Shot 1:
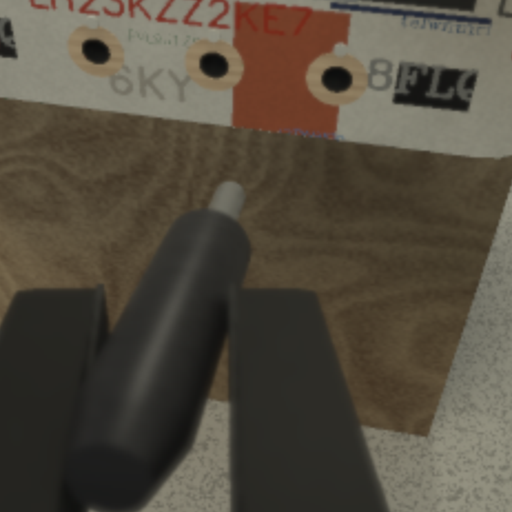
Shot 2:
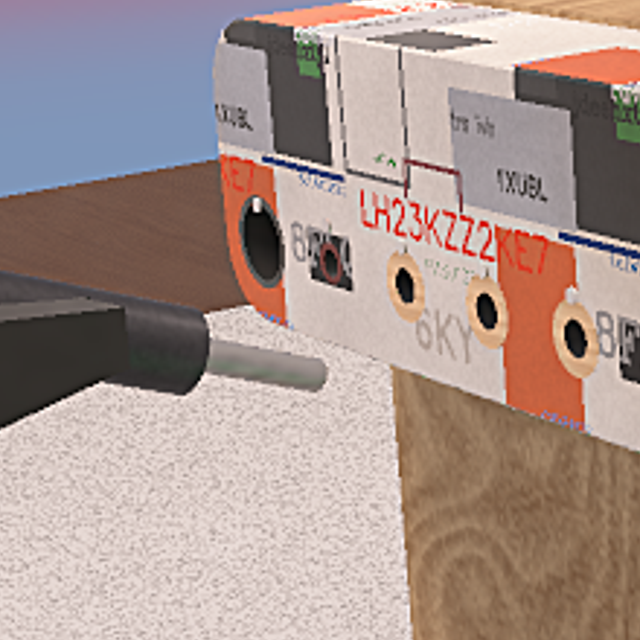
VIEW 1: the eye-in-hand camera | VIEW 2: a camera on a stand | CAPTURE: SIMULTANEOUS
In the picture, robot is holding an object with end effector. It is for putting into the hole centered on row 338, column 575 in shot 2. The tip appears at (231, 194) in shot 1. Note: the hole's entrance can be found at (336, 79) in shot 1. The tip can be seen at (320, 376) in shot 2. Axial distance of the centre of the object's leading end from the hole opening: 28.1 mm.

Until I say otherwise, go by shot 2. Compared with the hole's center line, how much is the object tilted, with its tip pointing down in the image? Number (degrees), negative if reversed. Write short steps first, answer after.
Tip at (320, 376)
20 mm back along its center line: (170, 348)
If it were straight, that would be at (163, 411)
The difference has a component of 59.6 px up in the image
At about 9.09 px/mm, that's 59.6 / 9.09 = 6.6 mm
Its back end leans asin(6.6 / 20) = 19° that way, so its tip points down in the image
Final answer: 19
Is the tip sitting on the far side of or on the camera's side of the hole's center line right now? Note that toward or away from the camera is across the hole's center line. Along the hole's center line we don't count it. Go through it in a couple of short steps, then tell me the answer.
Shot 2: tip at (320, 376), hole at (575, 338)
Shot 1: tip at (231, 194), hole at (336, 79)
Let g be the gap along the axis, d the offset away from shot 2's camera, and s the offset downward in shot 2
s ≈ -2.3 mm
In shot 2 it looks 29.3 mm out along the axis: 0.84 g + 0.54 d = 29.3
In shot 1 it looks -10.7 mm across the axis (right is positive): -0.94 d + 0.35 s = -10.7
Solving: g = 28.1 mm, d = 10.5 mm
Final answer: Far side
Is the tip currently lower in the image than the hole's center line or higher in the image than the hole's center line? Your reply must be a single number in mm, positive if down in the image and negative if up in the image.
-2.3
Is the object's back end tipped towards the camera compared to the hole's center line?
Yes
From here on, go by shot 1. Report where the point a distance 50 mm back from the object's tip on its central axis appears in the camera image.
(137, 413)
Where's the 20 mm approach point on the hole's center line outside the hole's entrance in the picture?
(320, 161)
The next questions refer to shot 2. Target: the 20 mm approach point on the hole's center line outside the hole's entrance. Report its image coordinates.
(429, 372)
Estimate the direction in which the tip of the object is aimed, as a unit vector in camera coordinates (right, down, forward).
[0.78, 0.13, 0.62]
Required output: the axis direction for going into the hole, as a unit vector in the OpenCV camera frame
[0.83, -0.22, 0.52]
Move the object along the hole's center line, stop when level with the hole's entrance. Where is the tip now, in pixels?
(525, 330)
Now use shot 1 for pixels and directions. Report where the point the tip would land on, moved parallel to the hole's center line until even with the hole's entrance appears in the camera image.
(266, 76)
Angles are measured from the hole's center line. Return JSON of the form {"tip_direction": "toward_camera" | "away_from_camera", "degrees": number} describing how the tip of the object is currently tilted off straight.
{"tip_direction": "away_from_camera", "degrees": 21}
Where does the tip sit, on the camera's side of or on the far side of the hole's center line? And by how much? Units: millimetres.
Far side, 2.3 mm
